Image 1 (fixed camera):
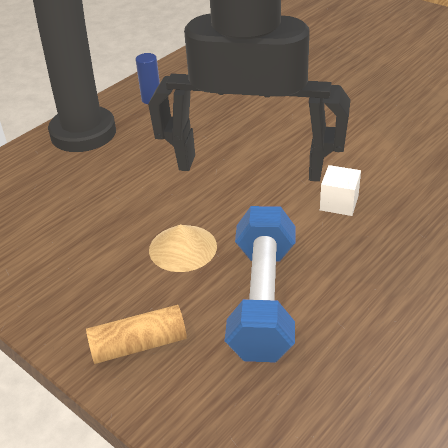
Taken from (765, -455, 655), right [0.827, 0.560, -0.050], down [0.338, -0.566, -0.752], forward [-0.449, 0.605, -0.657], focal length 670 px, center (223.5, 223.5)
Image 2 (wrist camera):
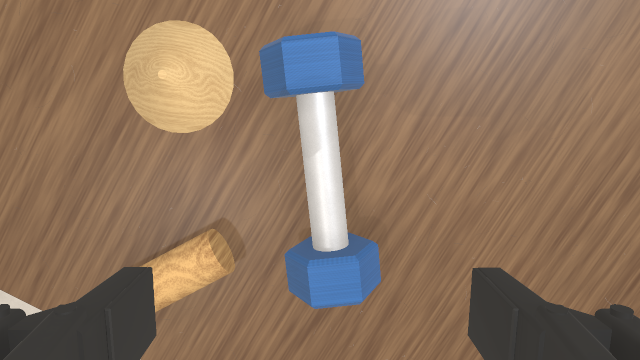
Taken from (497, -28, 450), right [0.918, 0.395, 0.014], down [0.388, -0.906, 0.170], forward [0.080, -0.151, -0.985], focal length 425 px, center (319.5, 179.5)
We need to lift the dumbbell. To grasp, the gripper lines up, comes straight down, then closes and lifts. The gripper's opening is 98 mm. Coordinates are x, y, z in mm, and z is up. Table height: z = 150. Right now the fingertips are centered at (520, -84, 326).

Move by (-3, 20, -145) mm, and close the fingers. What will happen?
It slips out of the fingers as they lift.

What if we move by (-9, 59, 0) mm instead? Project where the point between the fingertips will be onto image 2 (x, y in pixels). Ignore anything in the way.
(366, 113)

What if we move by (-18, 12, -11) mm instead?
(275, 235)

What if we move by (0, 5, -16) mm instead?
(318, 268)
